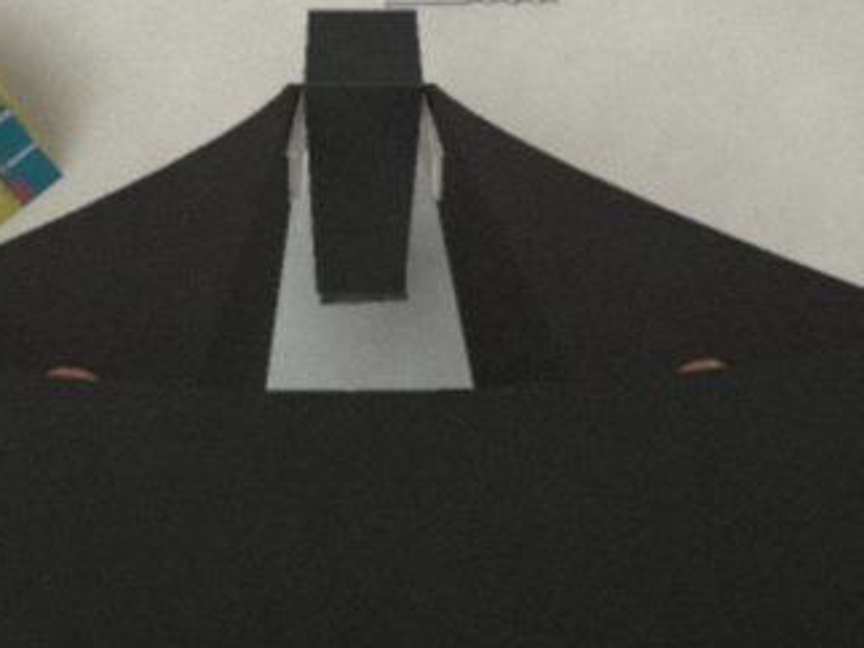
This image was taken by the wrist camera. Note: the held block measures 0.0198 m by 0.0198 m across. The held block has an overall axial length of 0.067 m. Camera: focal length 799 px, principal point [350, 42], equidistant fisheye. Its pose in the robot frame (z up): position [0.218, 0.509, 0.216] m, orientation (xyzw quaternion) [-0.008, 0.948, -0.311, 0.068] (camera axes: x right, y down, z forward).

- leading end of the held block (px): [359, 258]
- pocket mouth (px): [362, 262]
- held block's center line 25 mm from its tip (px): [360, 192]
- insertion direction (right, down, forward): [0.12, 0.59, 0.80]
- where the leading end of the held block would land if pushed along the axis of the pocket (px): [362, 266]
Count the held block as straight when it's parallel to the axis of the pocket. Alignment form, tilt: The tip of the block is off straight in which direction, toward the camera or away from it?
The tip is off straight by 10° toward the camera.
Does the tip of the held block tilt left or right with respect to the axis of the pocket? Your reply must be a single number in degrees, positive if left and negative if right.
10
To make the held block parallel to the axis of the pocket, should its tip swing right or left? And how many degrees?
10° right
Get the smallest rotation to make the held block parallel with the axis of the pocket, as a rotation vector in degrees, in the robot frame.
[-13, 6, 0]
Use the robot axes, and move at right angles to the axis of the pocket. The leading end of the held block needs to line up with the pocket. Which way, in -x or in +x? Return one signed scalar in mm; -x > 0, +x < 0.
-0.1
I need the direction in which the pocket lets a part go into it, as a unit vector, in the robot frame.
[0.00, 0.00, -1.00]
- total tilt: 14°
